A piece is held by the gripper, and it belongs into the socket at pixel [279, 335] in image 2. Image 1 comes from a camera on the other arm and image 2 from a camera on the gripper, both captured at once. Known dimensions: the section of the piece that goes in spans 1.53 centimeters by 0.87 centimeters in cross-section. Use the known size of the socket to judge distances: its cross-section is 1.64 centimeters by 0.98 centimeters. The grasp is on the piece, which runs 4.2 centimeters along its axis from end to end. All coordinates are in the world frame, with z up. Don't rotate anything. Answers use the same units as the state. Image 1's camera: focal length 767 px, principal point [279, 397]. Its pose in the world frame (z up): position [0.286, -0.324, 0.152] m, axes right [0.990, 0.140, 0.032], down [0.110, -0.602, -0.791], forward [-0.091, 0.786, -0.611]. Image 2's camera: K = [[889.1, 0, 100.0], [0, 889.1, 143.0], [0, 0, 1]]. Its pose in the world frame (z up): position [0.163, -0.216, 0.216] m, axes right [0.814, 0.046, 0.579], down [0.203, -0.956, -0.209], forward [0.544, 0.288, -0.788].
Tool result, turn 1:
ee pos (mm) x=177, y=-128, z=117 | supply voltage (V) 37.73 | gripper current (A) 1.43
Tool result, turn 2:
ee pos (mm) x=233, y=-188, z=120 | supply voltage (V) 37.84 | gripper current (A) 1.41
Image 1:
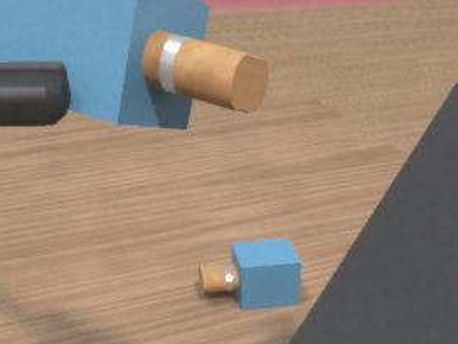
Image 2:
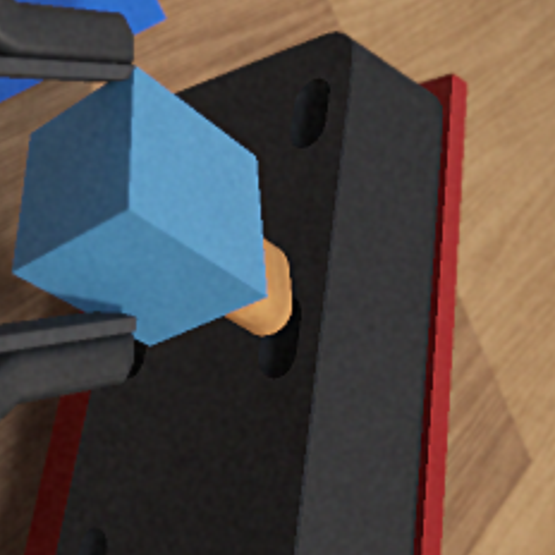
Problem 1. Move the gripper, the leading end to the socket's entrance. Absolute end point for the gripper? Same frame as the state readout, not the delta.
x=258, y=-192, z=98
